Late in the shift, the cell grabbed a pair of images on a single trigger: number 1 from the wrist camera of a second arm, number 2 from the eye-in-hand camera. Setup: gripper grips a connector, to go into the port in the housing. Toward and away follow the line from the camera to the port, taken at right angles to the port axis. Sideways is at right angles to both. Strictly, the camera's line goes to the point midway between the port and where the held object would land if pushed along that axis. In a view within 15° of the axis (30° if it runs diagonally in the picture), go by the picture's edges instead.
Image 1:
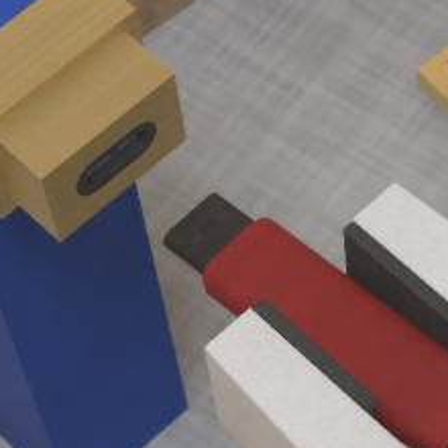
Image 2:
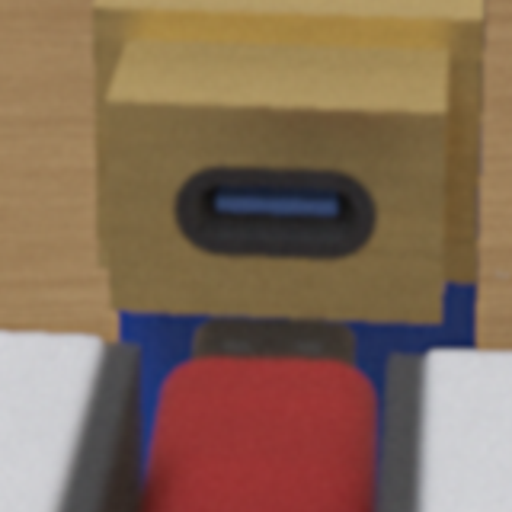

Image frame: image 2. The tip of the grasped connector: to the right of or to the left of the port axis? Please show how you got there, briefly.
Tip at x=275, y=340, port at x=275, y=213
Gap along the axis ≈ 10.5 mm
Pushed straight in, it lands at x=291, y=238
Its miss has a component of 19.7 px to the right
Scale that way ≈ 18.01 px/mm
Offset = 19.7 / 18.01 = 1.1 mm
=> right
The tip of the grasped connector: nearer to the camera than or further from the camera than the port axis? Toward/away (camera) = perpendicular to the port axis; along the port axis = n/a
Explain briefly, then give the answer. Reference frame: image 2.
Image 2: tip at x=275, y=340, port at x=275, y=213
Image 1: tip at x=189, y=218, port at x=116, y=158
Let g be the gap along the axis, d the offset away from image 2's camera, and s the offset to the right in image 2
s ≈ 1.1 mm
In image 2 it looks 6.2 mm out along the axis: 0.48 g + 0.88 d - 0.01 s = 6.2
In image 1 it looks 10.0 mm out along the axis: 0.88 g + 0.43 d + 0.21 s = 10.0
Solving: g = 10.4 mm, d = 1.4 mm
=> further
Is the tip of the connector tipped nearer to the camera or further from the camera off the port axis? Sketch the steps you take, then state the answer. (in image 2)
Tip at x=275, y=340
10 mm back along its center line: x=265, y=437
If it were straight, that would be at x=257, y=454
The difference has a component of 17.5 px nearer to the camera
At about 18.61 px/mm, that's 17.5 / 18.61 = 0.9 mm
Its tail end leans asin(0.9 / 10) = 5° that way, so its tip points further from the camera
=> further
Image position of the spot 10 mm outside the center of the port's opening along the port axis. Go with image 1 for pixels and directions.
x=179, y=213
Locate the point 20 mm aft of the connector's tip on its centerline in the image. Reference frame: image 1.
x=324, y=320
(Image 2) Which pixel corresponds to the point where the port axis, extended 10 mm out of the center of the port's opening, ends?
x=258, y=308
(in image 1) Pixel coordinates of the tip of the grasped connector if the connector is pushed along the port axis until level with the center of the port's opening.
x=124, y=161
